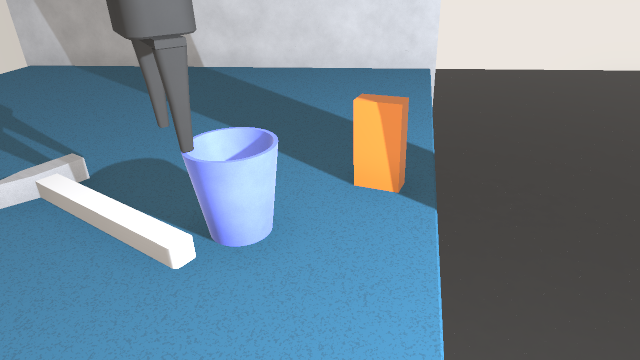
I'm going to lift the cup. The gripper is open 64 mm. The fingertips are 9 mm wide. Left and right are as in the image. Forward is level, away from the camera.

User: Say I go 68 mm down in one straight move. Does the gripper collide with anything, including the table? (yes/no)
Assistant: yes
